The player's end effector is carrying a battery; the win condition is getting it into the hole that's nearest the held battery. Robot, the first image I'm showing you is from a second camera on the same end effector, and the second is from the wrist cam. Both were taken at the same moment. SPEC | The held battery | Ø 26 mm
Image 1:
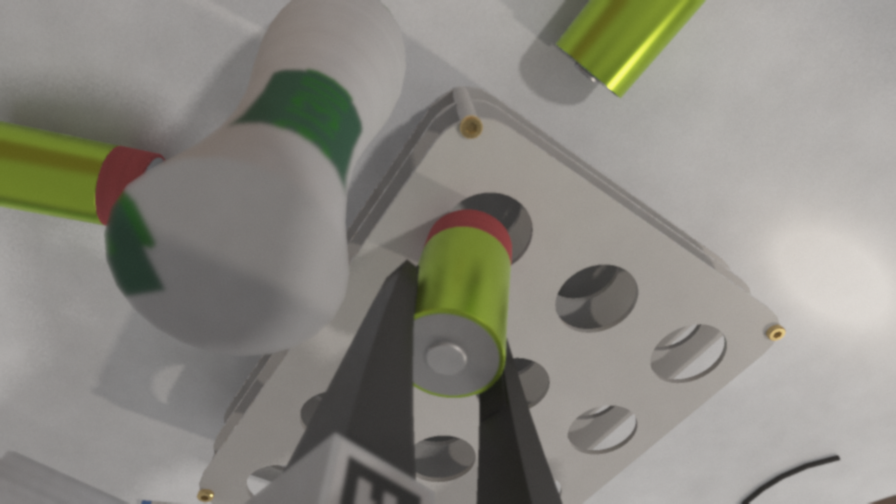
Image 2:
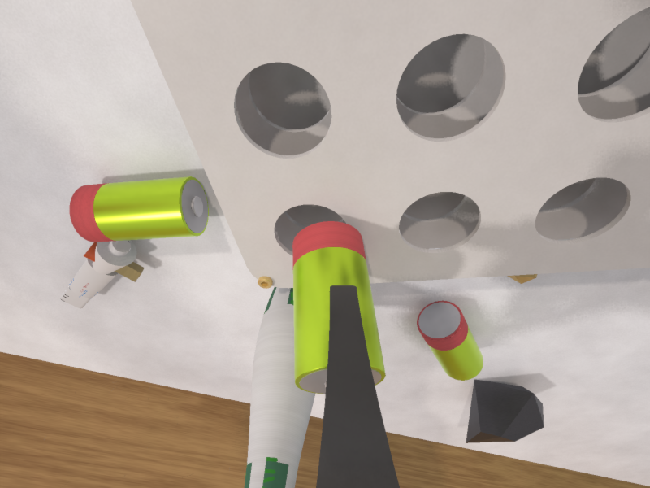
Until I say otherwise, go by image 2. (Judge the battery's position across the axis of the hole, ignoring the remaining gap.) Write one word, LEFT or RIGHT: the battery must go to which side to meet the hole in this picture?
LEFT

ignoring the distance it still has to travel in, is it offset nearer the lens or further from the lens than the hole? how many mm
further from the lens, 1.5 mm

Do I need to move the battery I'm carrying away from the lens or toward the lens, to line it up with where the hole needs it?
I need to move it toward the lens.

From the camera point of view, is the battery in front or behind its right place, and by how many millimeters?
Behind, 1.5 mm

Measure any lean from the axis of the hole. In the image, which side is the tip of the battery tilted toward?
Left

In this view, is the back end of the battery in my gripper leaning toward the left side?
No

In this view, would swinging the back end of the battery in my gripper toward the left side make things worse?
No

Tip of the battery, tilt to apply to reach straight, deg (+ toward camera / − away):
-8°

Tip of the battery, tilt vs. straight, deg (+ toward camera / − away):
8°
